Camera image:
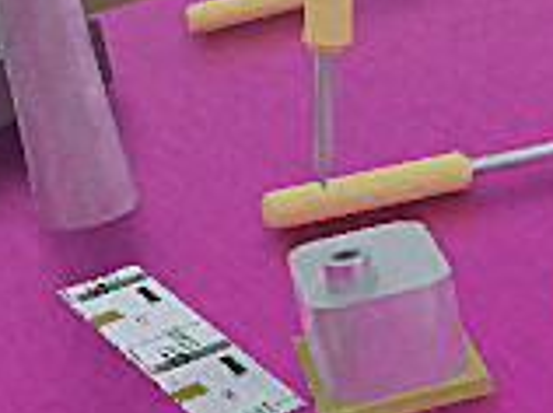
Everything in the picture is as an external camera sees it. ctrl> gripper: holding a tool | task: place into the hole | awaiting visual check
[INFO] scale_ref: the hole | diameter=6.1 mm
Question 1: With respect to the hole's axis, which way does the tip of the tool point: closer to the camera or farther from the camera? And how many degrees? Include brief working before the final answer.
If it were straight, the tool would be seen about 73° from end-on
It's seen about 79° from end-on
Its rear end leans 79 - 73 = 6° farther from the camera, so its tip points closer to the camera
Final answer: 6° closer
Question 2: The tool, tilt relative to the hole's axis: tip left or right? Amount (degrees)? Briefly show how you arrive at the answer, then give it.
Tip at (323, 188)
30 mm back along its center line: (327, 43)
If it were straight, that would be at (292, 48)
The difference has a component of 34.8 px right
At about 5.0 px/mm, that's 34.8 / 5.0 = 7.0 mm
Its rear end leans asin(7.0 / 30) = 13° that way, so its tip points left
Final answer: 13° left
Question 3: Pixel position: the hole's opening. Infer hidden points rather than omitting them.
(346, 254)
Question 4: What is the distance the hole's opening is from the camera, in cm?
48.0 cm
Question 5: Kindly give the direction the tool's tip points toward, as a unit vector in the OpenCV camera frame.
[-0.05, 0.98, 0.20]
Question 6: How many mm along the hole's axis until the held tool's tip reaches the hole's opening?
15.4 mm
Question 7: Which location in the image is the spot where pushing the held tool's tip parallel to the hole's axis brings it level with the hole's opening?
(338, 258)
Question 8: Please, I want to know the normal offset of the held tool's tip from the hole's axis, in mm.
2.0
